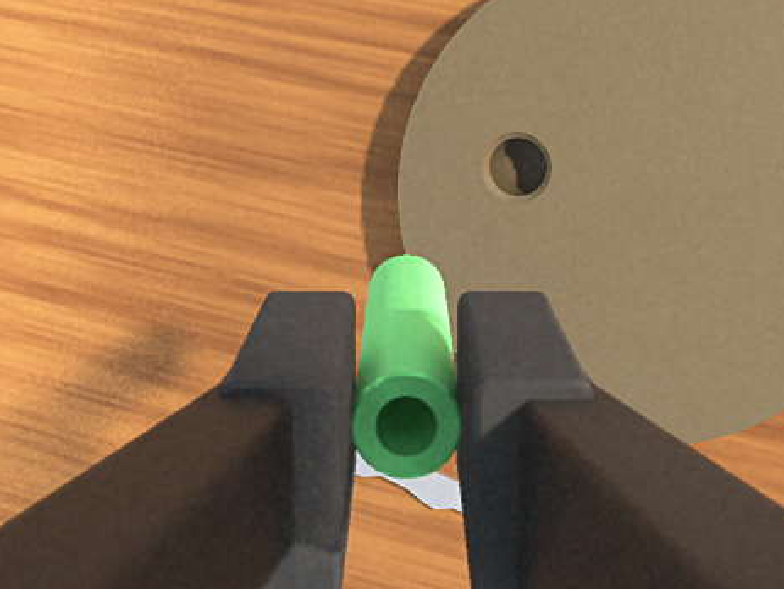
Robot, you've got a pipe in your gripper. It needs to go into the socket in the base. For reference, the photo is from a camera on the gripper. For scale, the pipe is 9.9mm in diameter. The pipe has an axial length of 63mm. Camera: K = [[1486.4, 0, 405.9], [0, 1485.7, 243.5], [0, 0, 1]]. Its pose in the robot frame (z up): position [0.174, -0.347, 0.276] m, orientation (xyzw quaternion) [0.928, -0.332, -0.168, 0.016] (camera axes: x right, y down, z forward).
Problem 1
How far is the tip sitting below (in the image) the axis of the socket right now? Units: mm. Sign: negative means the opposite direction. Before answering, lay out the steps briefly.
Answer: Tip at [406, 292], socket at [516, 167]
Gap along the axis ≈ 78.2 mm
Pushed straight in, it lands at [537, 217]
Its miss has a component of 49.0 px down in the image
Scale that way ≈ 5.52 px/mm
Offset = 49.0 / 5.52 = 8.9 mm
=> 8.9
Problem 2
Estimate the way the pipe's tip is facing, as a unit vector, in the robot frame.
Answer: [-0.22, 0.20, -0.95]
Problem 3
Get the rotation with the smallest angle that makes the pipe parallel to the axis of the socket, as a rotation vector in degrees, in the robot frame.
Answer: [-12, -13, 0]
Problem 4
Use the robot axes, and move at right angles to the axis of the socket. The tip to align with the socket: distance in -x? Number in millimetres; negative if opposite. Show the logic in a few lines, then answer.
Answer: Move right ≈ -4.0 mm, along [0.76, -0.65, 0.00]
Move down in the image ≈ -8.9 mm, along [-0.65, -0.76, 0.00]
x: -4.0 × 0.76 + -8.9 × -0.65 = 2.7 mm
=> -2.7
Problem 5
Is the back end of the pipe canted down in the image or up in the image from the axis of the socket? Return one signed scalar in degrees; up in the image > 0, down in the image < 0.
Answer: 0
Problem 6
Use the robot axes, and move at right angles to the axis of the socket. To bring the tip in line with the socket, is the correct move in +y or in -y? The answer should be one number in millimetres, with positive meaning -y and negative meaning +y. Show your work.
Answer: Move right ≈ -4.0 mm, along [0.76, -0.65, 0.00]
Move down in the image ≈ -8.9 mm, along [-0.65, -0.76, 0.00]
y: -4.0 × -0.65 + -8.9 × -0.76 = 9.4 mm
=> -9.4
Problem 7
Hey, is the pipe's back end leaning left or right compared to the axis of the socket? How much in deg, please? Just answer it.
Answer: Right, 18°
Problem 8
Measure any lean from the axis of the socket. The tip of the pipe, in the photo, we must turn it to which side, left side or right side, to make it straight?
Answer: right
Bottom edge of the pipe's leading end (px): [406, 329]
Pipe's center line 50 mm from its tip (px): [406, 388]
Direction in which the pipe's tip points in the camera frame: [0.00, -0.16, 0.99]
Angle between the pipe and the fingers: 0°
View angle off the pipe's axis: 11°
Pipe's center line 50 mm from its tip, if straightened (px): [253, 379]
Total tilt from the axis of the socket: 18°
